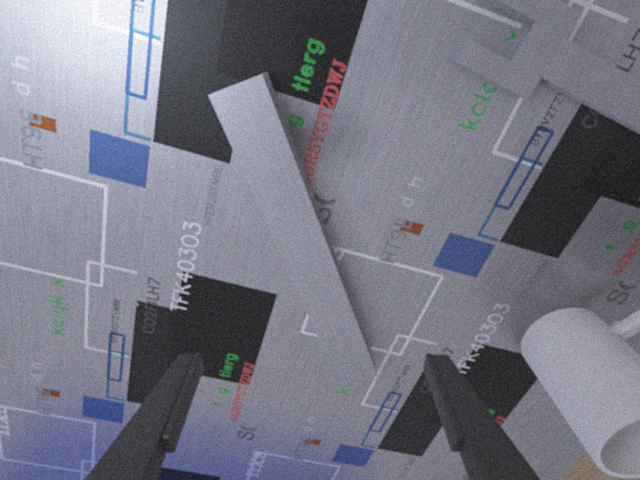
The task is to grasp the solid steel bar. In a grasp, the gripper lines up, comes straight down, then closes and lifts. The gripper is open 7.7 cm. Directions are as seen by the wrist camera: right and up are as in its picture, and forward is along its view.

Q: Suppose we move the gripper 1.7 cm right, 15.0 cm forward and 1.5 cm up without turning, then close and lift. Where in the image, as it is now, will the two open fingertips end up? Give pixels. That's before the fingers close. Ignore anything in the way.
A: (287, 275) and (390, 275)

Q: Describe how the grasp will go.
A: It swings in the fingers, since they grip too far from its center of mass.

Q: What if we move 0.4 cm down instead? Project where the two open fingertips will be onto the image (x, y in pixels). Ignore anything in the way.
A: (203, 372) and (424, 372)

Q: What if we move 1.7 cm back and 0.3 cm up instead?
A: (184, 368) and (440, 367)
